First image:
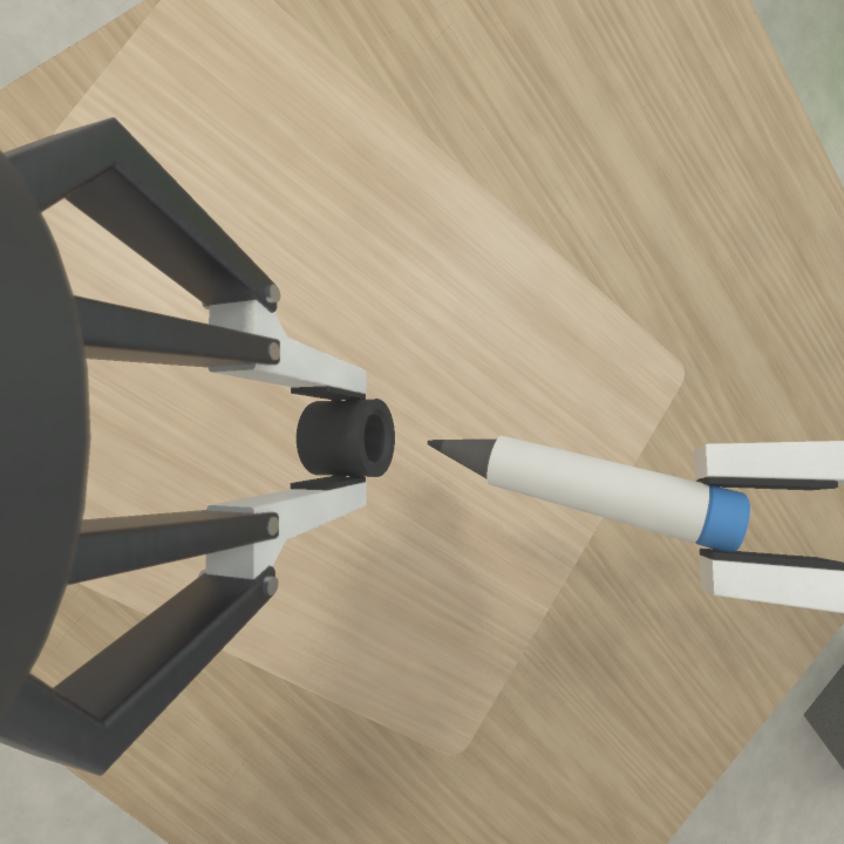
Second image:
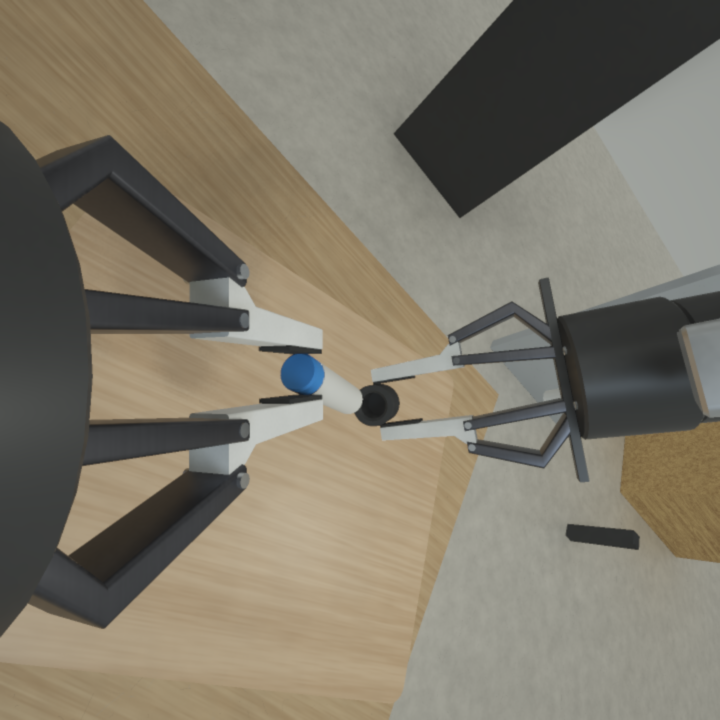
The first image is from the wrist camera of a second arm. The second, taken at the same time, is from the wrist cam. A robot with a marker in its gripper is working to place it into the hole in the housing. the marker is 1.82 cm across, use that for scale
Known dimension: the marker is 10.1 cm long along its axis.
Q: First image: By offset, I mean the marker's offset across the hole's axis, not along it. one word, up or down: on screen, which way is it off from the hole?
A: down
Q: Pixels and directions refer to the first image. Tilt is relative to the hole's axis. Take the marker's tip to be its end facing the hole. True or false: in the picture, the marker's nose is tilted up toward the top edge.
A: True
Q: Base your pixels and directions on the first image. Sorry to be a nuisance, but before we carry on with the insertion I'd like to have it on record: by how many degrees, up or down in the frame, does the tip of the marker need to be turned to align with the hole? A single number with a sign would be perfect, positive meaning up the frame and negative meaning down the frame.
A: -13°
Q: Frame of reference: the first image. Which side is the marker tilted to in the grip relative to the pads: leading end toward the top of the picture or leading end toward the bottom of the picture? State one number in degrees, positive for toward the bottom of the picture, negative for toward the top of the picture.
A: -14
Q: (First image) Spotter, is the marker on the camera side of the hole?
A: No
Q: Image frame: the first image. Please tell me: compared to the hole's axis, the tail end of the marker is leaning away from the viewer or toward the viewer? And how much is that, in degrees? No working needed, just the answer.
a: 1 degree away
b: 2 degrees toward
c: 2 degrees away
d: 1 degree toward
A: b
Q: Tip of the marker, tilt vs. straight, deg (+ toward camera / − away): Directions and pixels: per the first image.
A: -2°
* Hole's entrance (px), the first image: (378, 437)
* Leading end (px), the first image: (428, 442)
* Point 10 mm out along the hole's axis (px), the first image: (401, 437)
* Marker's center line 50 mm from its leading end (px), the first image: (560, 476)
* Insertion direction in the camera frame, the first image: [-0.93, 0.01, 0.37]
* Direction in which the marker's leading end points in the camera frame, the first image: [-0.89, -0.22, 0.41]
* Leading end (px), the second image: (360, 406)
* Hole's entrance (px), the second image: (372, 405)
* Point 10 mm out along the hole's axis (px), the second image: (368, 406)
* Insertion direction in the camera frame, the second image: [0.29, 0.03, 0.96]
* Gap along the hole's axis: 19.6 mm
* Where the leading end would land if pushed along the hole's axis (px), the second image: (367, 404)
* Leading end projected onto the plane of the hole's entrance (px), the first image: (382, 442)
